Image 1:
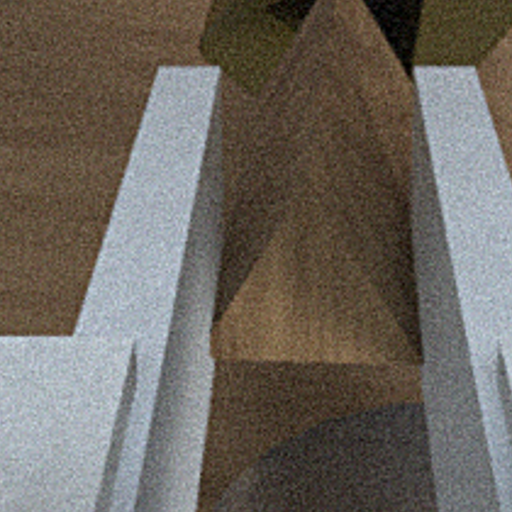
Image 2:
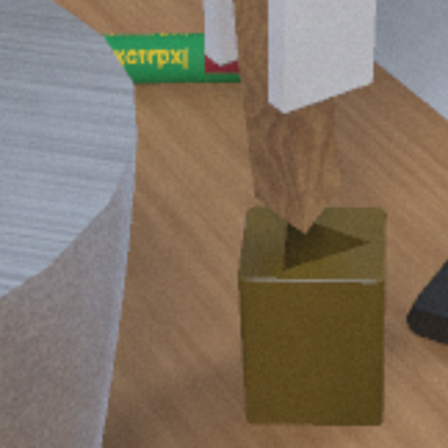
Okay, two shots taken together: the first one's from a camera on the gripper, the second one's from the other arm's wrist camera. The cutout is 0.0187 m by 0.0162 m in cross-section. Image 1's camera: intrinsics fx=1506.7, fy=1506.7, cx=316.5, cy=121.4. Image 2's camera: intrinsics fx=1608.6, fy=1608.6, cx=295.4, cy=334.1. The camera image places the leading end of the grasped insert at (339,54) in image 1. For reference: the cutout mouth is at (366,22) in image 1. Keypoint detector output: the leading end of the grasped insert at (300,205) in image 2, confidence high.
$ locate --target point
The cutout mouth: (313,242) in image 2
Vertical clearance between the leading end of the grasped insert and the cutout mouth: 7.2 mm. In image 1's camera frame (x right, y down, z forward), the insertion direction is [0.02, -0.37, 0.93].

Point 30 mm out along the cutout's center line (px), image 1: (370,131)
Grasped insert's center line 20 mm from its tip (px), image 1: (328,141)
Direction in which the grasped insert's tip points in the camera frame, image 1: [0.06, -0.41, 0.91]
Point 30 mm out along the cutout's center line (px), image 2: (311,103)
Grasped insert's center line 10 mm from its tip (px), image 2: (295,160)
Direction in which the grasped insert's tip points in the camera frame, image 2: [0.09, 0.78, 0.62]
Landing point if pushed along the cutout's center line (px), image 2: (300,237)
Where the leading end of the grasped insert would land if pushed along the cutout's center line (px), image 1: (339,31)
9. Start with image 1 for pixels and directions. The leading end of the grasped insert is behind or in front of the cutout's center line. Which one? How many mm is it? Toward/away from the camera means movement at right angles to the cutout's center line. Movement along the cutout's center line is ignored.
Behind, 1.0 mm
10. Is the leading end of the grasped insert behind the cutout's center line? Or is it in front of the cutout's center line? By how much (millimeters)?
Behind, 1.0 mm
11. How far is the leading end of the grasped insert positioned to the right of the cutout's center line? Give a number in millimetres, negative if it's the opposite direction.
-2.7
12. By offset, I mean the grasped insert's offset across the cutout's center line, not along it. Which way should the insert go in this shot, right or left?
It should go right.
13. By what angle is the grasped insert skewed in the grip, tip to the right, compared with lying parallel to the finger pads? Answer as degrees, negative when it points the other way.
3
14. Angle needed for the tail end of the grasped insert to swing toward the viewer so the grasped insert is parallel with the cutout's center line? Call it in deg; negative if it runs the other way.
3
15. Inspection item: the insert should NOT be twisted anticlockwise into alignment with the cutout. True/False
True
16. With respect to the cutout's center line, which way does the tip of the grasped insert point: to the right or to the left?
Right
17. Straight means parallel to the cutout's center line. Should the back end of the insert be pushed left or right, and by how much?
Right, 2°
